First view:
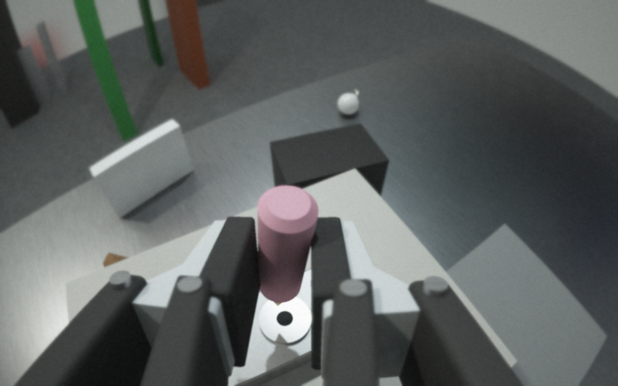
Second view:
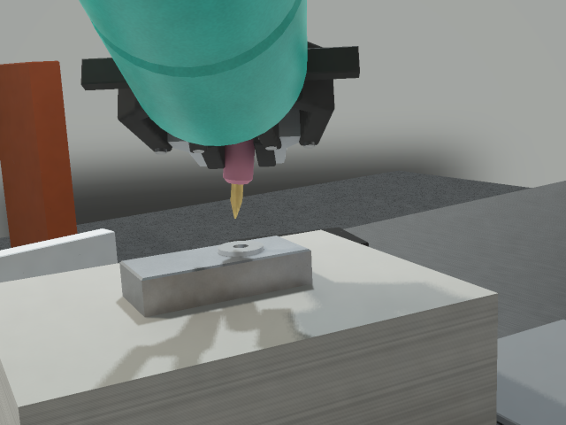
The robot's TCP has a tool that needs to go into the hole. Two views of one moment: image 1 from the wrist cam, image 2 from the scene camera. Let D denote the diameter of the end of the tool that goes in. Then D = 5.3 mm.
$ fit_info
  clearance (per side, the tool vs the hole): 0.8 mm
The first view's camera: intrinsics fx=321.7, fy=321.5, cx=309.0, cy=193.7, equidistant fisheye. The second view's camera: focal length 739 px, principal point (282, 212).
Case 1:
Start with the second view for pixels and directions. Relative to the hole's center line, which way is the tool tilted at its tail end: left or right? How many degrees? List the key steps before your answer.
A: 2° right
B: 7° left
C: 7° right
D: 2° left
Tip at (235, 218)
30 mm back along its center line: (239, 151)
If it were straight, that would be at (231, 151)
The difference has a component of 8.4 px right
At about 2.29 px/mm, that's 8.4 / 2.29 = 3.7 mm
Its tail end leans asin(3.7 / 30) = 7° that way, so its tip points left
Final answer: C
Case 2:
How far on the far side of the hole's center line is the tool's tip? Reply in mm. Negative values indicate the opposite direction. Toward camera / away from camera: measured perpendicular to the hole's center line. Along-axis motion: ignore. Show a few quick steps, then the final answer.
The second view: tip at (235, 218), hole at (240, 246)
The first view: tip at (277, 305), hole at (284, 318)
Let g be the gap along the axis, d the offset away from the second view's camera, and s the offset to the right in the second view
s ≈ -1.7 mm
In the second view it looks 12.4 mm out along the axis: 0.97 g + 0.24 d = 12.4
In the first view it looks 5.2 mm out along the axis: 0.35 g + 0.93 d - 0.11 s = 5.2
Solving: g = 12.6 mm, d = 0.6 mm
Final answer: +0.6
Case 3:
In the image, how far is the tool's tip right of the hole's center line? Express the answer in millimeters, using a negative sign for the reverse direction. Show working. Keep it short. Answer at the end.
Tip at (235, 218), hole at (240, 246)
Gap along the axis ≈ 12.7 mm
Pushed straight in, it lands at (236, 246)
Its miss has a component of 3.9 px left
Scale that way ≈ 2.23 px/mm
Offset = 3.9 / 2.23 = 1.7 mm
Final answer: -1.7
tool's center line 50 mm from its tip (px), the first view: (286, 223)
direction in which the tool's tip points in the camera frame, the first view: [-0.12, 0.66, 0.74]
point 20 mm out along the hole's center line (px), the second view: (238, 202)
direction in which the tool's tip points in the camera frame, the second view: [-0.08, 0.97, 0.21]
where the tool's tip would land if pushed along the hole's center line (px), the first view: (280, 317)
